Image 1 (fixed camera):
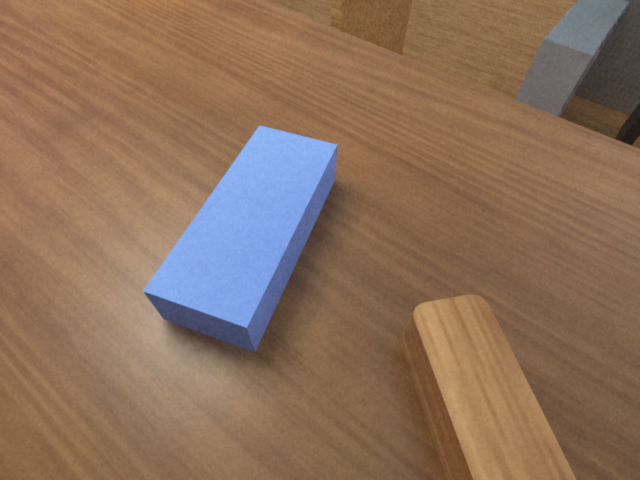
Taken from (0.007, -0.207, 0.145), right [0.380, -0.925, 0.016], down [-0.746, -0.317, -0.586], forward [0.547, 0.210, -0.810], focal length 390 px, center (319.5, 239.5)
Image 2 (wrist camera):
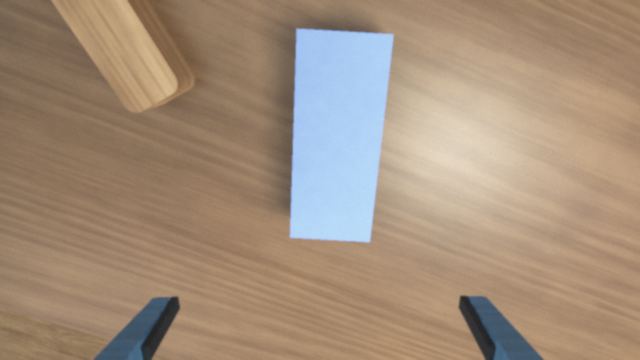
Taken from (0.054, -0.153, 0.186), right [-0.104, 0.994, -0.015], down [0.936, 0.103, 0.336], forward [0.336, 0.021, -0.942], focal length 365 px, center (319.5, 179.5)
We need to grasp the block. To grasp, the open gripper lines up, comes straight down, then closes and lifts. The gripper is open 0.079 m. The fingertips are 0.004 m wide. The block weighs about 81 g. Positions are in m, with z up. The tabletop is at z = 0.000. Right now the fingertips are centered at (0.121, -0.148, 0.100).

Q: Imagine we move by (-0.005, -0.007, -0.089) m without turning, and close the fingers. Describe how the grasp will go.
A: It's held firmly, and lifts cleanly.

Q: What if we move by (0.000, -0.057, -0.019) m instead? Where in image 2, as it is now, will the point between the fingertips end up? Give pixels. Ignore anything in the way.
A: (146, 247)

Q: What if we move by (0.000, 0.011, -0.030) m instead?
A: (349, 249)
